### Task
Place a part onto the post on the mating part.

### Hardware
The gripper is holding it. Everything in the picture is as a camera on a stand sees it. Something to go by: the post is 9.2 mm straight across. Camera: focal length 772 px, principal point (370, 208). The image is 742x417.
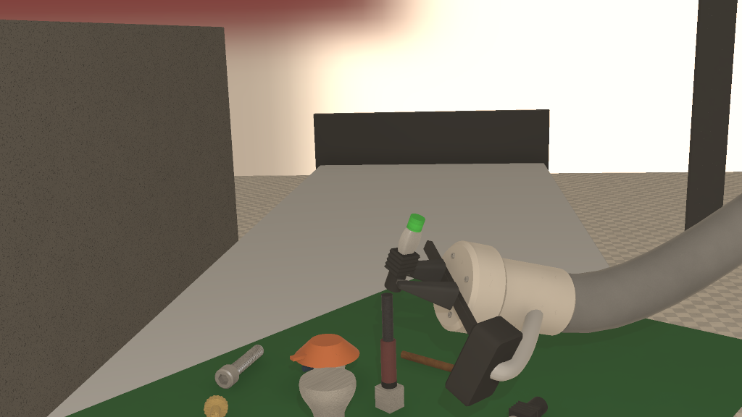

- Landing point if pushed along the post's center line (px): (392, 293)
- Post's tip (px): (386, 294)
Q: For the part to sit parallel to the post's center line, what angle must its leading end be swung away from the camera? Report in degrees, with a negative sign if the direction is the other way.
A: -11
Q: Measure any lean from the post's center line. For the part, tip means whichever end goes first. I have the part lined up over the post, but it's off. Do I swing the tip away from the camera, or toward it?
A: Toward the camera.
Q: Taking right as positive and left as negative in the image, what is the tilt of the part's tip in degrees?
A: -19°
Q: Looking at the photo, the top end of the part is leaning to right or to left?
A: right
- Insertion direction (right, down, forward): [0.03, 0.98, 0.22]
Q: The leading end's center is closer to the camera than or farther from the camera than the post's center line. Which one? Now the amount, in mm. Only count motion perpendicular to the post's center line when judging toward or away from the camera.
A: Unclear from this view: somewhere between 8.0 mm closer and 3.0 mm farther. I'd look again from closer, or from another side.
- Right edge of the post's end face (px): (392, 294)
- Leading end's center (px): (392, 287)
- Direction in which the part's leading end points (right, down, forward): [-0.29, 0.87, 0.39]
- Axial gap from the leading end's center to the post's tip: 5.3 mm
